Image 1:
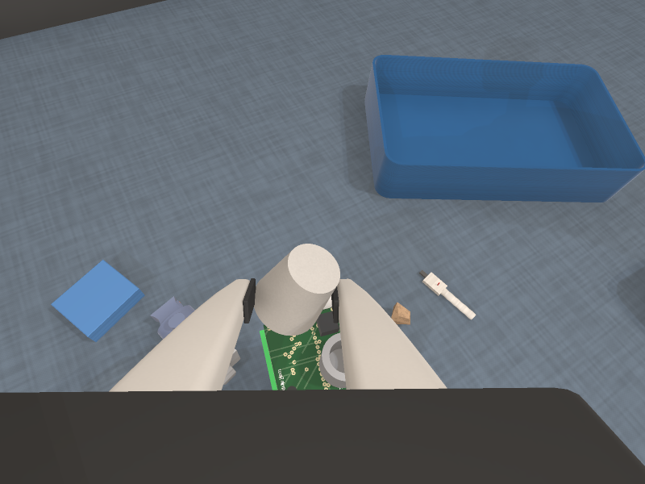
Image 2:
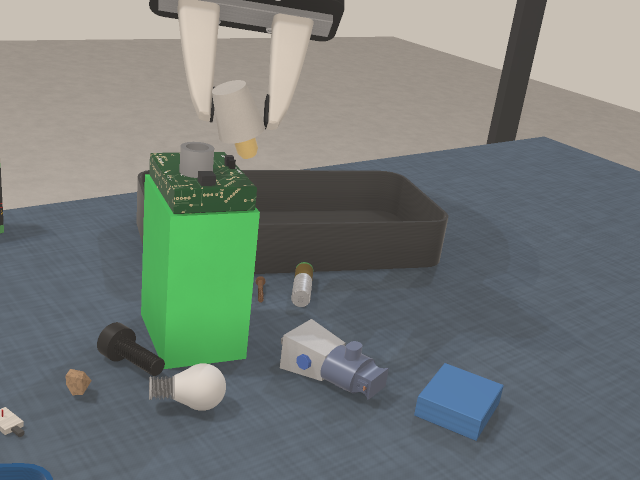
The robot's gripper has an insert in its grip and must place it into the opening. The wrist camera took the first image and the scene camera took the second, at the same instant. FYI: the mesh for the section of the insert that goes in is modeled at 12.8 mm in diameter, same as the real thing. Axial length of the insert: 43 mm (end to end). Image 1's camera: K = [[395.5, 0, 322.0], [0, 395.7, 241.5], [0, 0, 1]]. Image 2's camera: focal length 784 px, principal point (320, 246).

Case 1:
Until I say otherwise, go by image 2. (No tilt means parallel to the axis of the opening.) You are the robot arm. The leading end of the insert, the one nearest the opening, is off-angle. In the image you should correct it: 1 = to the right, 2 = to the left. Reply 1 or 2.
2

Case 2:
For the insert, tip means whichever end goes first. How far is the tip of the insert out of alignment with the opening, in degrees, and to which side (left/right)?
20 degrees, right
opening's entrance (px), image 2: (197, 146)
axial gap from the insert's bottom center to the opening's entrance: 0.23 cm
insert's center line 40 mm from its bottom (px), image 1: (311, 272)
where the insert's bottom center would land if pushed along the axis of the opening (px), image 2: (248, 158)
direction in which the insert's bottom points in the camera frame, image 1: [-0.41, 0.54, 0.74]
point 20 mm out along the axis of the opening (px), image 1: (352, 343)
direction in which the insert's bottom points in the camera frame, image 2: [0.22, 0.82, 0.53]
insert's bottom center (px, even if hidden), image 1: (274, 317)

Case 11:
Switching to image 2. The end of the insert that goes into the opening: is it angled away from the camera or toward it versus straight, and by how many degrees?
Away from the camera, 7°

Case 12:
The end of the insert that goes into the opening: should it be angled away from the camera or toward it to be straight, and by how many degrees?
Toward the camera, 7°
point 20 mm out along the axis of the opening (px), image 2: (199, 114)

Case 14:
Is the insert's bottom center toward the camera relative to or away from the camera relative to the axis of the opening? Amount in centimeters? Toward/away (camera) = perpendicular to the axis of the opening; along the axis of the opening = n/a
toward, 1.44 cm
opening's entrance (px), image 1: (345, 356)
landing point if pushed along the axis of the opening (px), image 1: (274, 319)

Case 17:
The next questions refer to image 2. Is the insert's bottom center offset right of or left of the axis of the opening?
right

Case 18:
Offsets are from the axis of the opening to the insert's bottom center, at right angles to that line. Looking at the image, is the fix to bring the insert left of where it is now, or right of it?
The fix is to bring it left.
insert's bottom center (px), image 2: (249, 155)

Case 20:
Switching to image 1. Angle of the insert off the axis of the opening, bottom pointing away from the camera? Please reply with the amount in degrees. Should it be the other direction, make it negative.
-9

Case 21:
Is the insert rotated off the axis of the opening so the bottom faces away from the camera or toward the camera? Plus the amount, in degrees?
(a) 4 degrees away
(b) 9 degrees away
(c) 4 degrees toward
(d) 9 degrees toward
d
